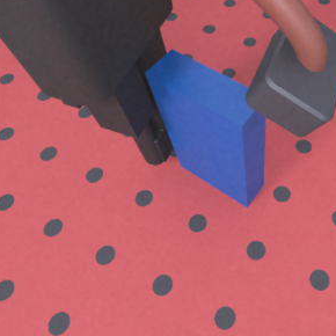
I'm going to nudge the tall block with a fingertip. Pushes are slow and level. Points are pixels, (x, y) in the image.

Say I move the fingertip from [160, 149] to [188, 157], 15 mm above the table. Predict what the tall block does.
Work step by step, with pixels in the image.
In the image, it goes mostly right.
The center of mass is at [214, 138]. Projected to the push's height, it's at [220, 167].
The push's line passes through the center of mass.
Pushing right, through the center of mass, slides it with almost no turn.
Answer: It slides along with almost no turn.
